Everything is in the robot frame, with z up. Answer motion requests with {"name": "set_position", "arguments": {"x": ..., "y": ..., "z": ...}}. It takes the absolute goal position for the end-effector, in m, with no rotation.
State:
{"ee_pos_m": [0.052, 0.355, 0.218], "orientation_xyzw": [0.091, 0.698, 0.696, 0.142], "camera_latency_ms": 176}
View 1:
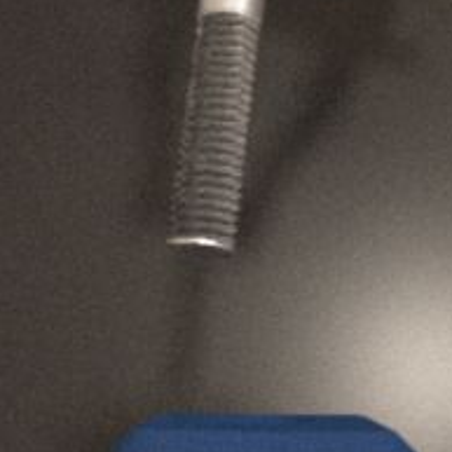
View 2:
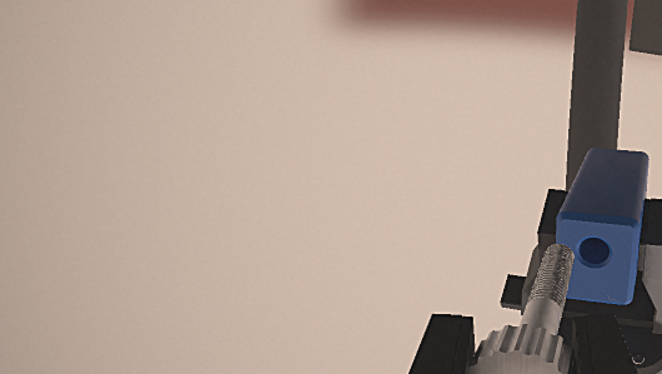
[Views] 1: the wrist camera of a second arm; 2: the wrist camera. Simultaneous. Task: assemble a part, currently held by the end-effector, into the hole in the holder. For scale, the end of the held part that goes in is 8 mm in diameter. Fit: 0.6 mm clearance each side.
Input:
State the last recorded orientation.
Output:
[0.091, 0.698, 0.696, 0.142]

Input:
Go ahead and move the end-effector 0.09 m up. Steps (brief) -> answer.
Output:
Now at [0.052, 0.355, 0.218]
Move by [0.000, 0.000, 0.090]
x: 0.052 + 0.000 = 0.052
y: 0.355 + 0.000 = 0.355
z: 0.218 + 0.090 = 0.308
=> {"name": "set_position", "arguments": {"x": 0.052, "y": 0.355, "z": 0.308}}
